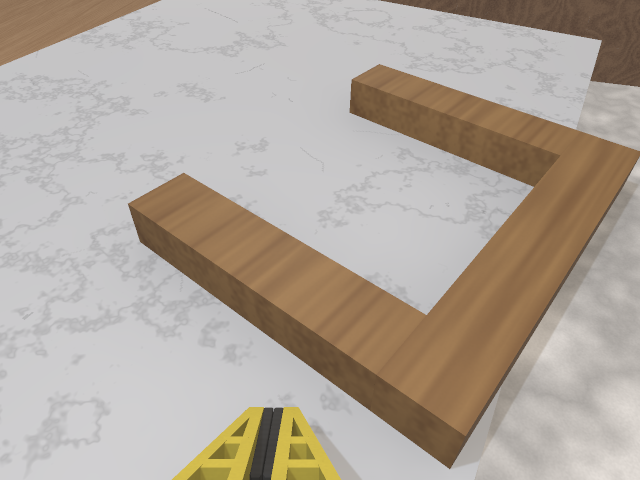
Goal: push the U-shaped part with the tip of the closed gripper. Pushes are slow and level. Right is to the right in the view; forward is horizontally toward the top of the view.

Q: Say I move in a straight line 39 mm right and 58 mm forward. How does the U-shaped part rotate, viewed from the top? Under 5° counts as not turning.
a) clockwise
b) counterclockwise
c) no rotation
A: c

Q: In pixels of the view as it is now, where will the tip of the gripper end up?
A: (397, 260)

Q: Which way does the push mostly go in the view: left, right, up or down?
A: up
